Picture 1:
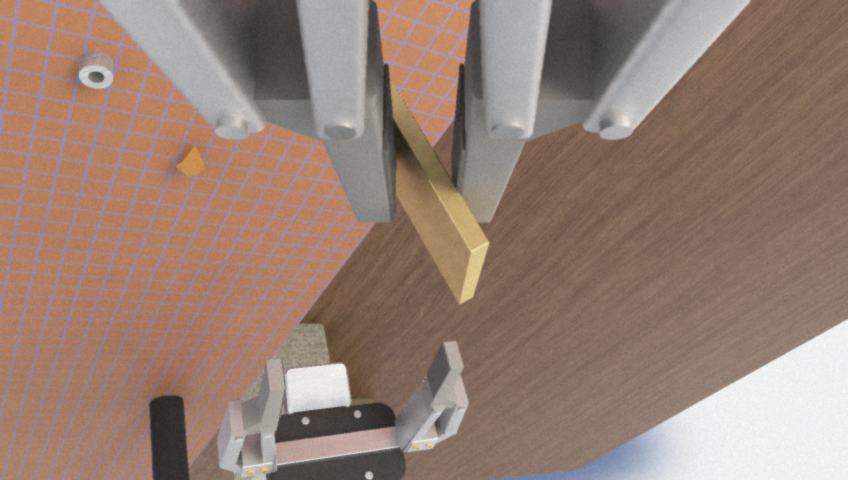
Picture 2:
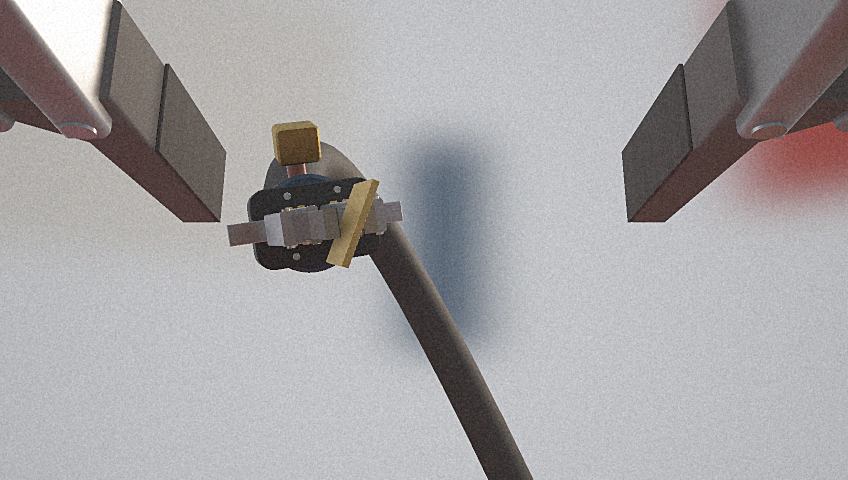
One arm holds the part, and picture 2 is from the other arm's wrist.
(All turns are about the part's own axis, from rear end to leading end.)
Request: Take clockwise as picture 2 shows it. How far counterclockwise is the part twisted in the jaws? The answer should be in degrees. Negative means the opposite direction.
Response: -29
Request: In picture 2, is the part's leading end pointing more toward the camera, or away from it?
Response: toward
